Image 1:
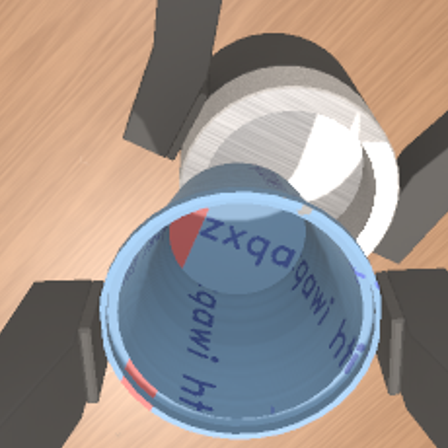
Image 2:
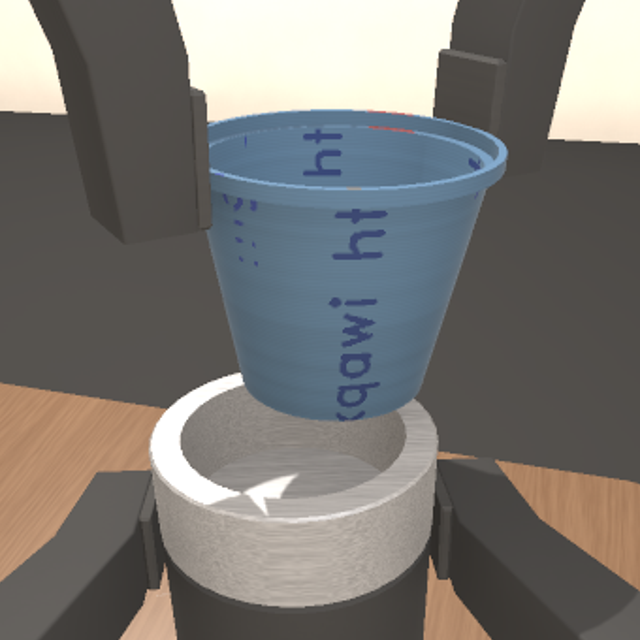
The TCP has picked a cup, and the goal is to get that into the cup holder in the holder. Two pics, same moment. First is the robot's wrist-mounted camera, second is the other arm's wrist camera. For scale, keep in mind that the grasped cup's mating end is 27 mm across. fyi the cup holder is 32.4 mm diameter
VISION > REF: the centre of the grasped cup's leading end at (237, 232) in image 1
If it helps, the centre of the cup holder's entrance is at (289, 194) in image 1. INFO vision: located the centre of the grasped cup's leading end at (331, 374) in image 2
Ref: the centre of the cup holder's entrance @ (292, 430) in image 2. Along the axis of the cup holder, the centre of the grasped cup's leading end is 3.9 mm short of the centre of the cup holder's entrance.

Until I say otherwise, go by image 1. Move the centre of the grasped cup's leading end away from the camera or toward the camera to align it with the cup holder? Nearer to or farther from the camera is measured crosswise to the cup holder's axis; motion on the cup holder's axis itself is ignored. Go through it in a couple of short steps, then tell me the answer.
Image 1: leading end at (237, 232), cup holder at (289, 194)
Image 2: leading end at (331, 374), cup holder at (292, 430)
Let g be the gap along the axis, d the offset away from image 1's camera, and s the offset to the right in image 1
s ≈ -10.7 mm
In image 1 it looks 4.2 mm out along the axis: 0.4 g + 0.91 d + 0.08 s = 4.2
In image 2 it looks 8.3 mm out along the axis: 0.85 g + 0.42 d - 0.32 s = 8.3
Solving: g = 3.8 mm, d = 3.9 mm
Final answer: toward
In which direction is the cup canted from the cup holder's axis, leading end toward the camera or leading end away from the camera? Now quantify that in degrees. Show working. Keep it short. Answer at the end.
If it were straight, the cup would be seen about 25° from end-on
It's seen about 24° from end-on
Its rear end leans 25 - 24 = 1° toward the camera, so its leading end points away from the camera
Final answer: away, 1 deg
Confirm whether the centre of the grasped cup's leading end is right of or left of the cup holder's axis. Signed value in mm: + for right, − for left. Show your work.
Leading end at (237, 232), cup holder at (289, 194)
Gap along the axis ≈ 3.9 mm
Pushed straight in, it lands at (236, 223)
Its miss has a component of 57.2 px left
Scale that way ≈ 5.35 px/mm
Offset = 57.2 / 5.35 = 10.7 mm
Final answer: -10.7
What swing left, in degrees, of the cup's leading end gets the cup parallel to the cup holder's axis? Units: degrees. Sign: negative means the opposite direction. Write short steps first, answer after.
Leading end at (237, 232)
30 mm back along its center line: (239, 311)
If it were straight, that would be at (246, 315)
The difference has a component of 5.2 px left
At about 6.55 px/mm, that's 5.2 / 6.55 = 0.8 mm
Its rear end leans asin(0.8 / 30) = 2° that way, so its leading end points right
Final answer: 2
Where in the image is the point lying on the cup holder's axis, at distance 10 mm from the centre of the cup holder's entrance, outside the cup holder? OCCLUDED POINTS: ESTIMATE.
(295, 216)
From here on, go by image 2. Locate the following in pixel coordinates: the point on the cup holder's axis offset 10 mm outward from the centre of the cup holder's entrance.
(290, 369)
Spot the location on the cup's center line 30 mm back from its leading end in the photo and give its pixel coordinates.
(339, 172)
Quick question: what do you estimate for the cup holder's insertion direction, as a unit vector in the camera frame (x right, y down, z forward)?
[0.04, 0.85, 0.53]
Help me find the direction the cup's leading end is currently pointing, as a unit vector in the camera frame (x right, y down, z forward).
[0.00, 0.84, 0.54]
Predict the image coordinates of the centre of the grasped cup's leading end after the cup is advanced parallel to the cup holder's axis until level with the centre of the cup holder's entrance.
(331, 396)
